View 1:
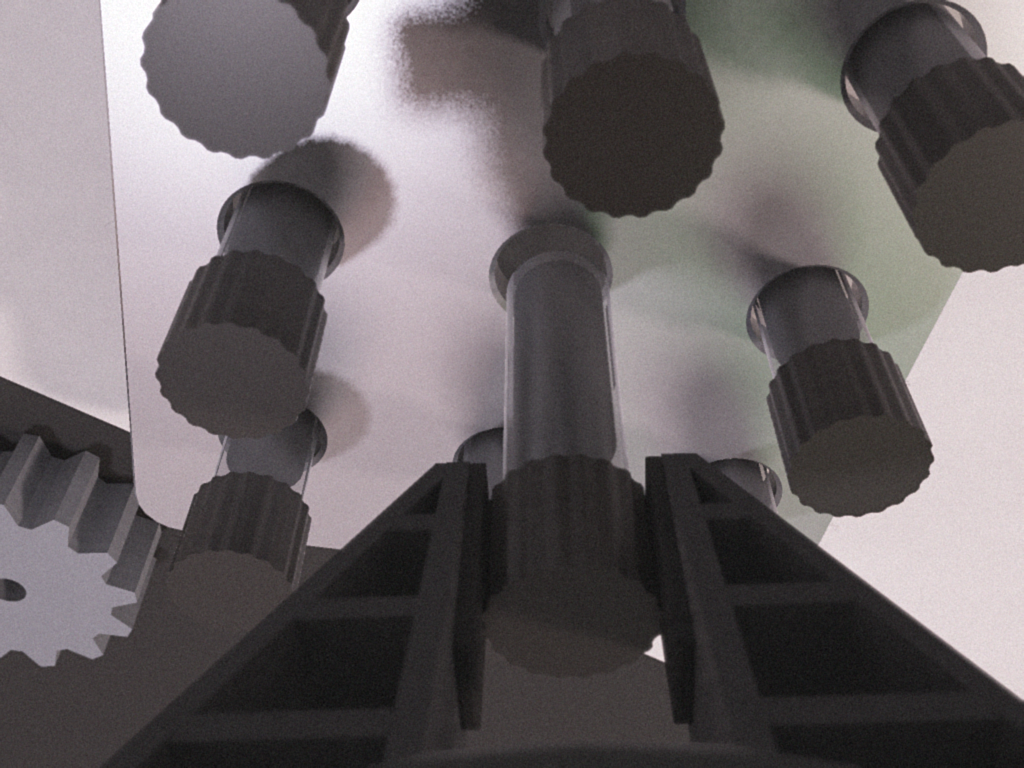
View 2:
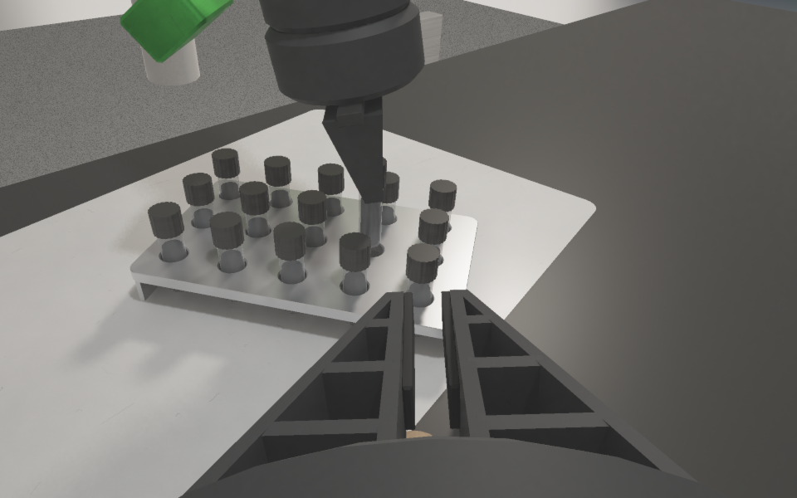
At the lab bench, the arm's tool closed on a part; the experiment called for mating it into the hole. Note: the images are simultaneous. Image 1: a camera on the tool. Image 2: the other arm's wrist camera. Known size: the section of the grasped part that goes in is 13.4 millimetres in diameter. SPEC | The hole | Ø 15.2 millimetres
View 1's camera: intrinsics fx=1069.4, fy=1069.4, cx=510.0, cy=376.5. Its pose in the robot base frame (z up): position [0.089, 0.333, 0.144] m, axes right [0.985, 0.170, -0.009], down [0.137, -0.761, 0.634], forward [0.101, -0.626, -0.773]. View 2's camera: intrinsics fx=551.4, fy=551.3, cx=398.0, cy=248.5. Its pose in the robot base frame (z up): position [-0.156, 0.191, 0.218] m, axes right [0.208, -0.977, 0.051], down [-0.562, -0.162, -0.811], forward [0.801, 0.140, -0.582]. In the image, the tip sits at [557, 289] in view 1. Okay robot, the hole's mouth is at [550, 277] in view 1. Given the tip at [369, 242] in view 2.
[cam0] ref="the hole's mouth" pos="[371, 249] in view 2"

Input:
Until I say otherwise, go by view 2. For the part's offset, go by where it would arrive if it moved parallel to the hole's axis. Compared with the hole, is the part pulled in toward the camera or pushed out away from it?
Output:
Pushed out
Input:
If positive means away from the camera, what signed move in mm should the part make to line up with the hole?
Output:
-0.9 mm
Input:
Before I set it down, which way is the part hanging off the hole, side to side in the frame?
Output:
Left
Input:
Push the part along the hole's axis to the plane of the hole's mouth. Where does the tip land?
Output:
[369, 248]
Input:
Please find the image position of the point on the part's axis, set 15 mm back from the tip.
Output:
[370, 221]
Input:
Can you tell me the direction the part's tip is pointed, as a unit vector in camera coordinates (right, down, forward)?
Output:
[-0.05, 0.81, 0.58]
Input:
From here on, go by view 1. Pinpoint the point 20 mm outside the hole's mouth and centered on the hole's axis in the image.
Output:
[553, 370]
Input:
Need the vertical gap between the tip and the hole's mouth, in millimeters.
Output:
4.4
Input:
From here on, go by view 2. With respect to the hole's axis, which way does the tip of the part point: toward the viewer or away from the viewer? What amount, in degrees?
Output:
0 deg
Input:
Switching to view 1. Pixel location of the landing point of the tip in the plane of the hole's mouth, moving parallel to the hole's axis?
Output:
[557, 271]
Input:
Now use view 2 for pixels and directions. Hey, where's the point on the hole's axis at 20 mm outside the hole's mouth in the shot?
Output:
[371, 221]
